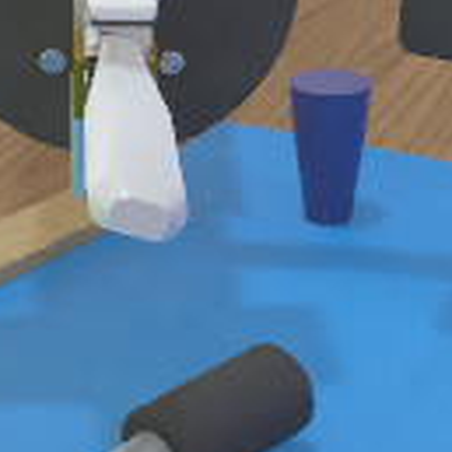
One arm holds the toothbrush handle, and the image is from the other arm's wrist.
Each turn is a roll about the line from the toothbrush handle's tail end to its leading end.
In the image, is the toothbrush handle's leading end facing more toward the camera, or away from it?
Toward
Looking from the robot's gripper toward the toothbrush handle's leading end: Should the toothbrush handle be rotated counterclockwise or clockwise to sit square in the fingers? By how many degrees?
Clockwise, 16°
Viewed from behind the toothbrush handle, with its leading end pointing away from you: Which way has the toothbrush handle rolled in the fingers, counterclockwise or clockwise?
Counterclockwise
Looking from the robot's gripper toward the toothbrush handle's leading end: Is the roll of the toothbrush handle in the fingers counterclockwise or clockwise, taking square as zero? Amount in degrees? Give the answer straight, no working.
Counterclockwise, 16°
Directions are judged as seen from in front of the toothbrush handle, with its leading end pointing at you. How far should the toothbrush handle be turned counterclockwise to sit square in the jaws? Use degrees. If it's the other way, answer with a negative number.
16
